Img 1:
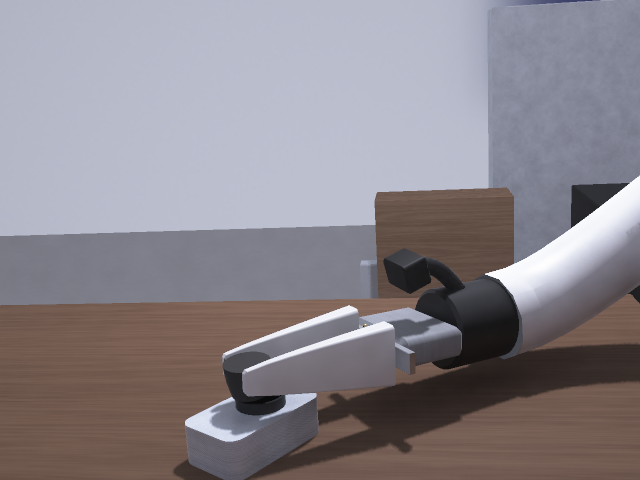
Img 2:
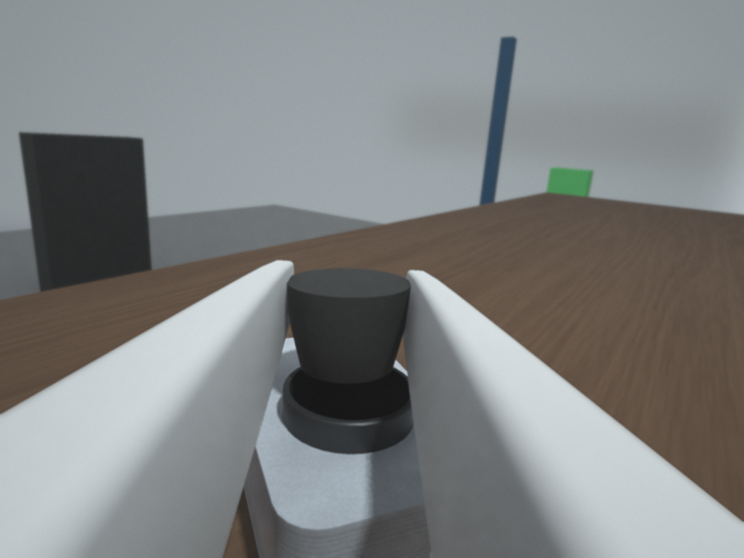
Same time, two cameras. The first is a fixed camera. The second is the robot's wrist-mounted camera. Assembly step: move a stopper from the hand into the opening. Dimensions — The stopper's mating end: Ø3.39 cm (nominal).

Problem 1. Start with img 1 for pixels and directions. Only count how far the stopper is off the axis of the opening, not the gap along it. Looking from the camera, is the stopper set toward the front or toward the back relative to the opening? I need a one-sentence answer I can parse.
It is set toward the front.

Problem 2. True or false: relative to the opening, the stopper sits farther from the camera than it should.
False

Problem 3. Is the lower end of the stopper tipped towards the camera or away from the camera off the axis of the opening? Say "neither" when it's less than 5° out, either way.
neither

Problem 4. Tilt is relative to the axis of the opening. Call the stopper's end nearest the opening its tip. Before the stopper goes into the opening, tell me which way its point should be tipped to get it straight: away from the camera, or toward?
Toward

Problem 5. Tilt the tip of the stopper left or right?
Left

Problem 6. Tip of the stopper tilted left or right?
Right

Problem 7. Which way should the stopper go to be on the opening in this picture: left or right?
right
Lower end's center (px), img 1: (250, 392)
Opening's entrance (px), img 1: (260, 393)
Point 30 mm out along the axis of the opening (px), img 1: (257, 356)
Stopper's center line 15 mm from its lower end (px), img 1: (248, 374)
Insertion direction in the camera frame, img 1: [0.06, 0.97, 0.22]
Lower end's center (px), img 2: (347, 362)
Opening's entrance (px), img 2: (350, 385)
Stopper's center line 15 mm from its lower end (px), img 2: (348, 315)
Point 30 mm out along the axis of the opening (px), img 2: (356, 286)
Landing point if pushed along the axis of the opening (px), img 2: (346, 372)
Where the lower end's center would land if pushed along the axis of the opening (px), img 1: (250, 396)

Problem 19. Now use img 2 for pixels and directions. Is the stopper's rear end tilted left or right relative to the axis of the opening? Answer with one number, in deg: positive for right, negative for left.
-2

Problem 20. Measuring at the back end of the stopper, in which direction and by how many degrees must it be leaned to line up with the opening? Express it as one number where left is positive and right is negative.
-2°

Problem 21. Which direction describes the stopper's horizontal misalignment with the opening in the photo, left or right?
Left

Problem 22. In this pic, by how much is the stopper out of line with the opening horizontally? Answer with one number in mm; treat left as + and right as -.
+1.4 mm
